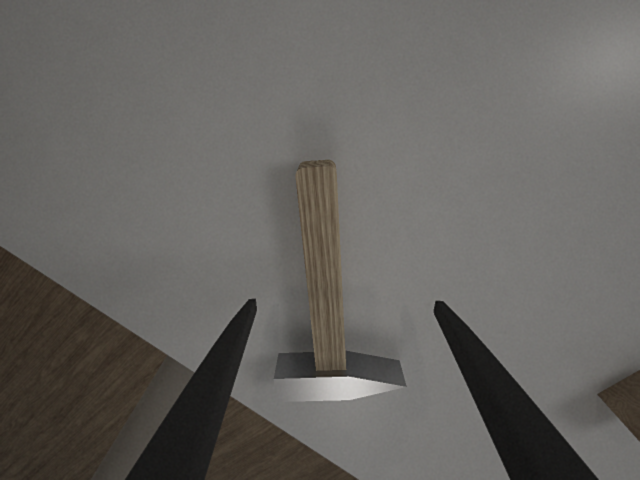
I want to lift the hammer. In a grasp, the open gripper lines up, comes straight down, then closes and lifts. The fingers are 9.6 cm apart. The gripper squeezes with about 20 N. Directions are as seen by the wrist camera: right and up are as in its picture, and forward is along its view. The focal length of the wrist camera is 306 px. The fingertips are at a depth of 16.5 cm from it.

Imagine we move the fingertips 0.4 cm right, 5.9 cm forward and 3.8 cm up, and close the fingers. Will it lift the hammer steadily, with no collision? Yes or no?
No

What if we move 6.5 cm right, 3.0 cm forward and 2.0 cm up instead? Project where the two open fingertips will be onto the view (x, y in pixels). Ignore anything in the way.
(366, 263) and (518, 264)

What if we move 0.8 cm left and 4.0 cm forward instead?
(257, 291) and (400, 293)

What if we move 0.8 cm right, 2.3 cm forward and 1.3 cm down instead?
(277, 316) and (433, 318)

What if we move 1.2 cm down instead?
(256, 326) and (434, 329)

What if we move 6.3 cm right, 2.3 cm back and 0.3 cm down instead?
(380, 321) and (588, 324)

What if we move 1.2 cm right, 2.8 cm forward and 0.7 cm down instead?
(283, 305) and (436, 307)

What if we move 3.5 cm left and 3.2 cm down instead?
(193, 362) and (370, 365)

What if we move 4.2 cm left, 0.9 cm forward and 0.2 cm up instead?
(186, 297) and (354, 298)
